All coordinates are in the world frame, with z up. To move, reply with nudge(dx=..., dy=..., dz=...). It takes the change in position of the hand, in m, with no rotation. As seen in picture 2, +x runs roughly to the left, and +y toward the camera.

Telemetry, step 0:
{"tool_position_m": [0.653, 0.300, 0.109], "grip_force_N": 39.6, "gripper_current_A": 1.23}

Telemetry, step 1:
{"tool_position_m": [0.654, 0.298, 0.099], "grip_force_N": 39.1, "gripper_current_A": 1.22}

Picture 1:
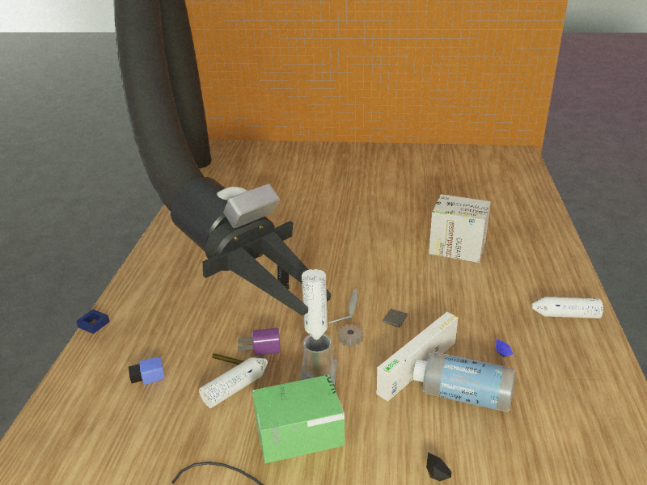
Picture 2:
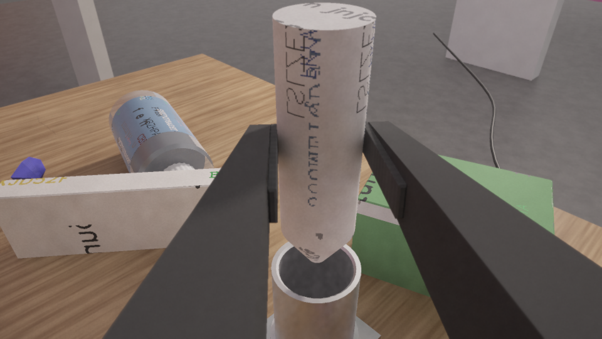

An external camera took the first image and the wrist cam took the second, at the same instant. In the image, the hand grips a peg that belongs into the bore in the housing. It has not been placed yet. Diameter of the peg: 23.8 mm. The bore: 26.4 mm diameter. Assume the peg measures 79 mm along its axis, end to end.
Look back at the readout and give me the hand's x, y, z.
[0.654, 0.298, 0.099]
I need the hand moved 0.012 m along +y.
nudge(dx=0.000, dy=0.012, dz=0.000)
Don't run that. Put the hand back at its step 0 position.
nudge(dx=-0.001, dy=0.002, dz=0.010)
